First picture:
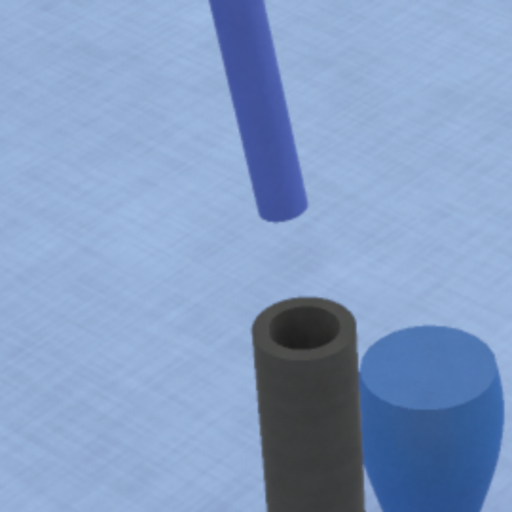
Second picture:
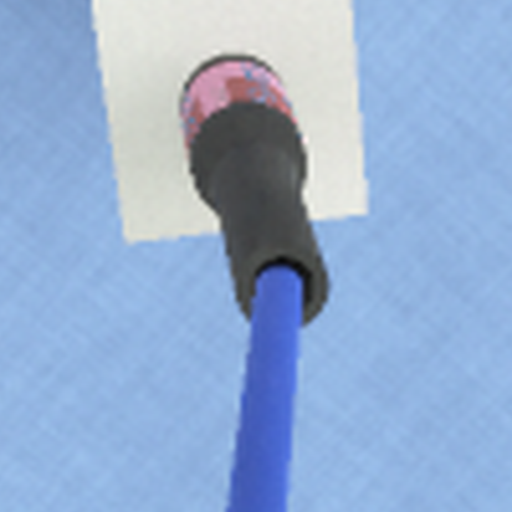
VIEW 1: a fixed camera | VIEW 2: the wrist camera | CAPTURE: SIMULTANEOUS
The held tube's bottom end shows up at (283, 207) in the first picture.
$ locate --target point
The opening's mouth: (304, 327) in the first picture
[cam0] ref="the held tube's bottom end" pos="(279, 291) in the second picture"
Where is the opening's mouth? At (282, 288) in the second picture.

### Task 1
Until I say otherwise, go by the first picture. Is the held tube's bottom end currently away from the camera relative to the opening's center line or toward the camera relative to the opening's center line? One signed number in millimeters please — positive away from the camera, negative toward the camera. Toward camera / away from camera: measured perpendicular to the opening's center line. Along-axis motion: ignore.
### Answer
3.6
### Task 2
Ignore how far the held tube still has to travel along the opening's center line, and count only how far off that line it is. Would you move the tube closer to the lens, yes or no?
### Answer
Yes
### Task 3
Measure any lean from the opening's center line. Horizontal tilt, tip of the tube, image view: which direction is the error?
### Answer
Right
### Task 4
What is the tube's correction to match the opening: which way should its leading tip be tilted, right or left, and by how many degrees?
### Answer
Left, 7.4 degrees
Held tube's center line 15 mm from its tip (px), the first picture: (248, 52)
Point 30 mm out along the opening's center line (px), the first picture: (283, 19)
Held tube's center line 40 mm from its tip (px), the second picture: (260, 471)
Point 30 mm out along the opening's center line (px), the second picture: (316, 417)
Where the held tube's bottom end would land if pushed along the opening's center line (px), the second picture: (269, 252)
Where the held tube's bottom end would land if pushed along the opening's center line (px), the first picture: (289, 303)
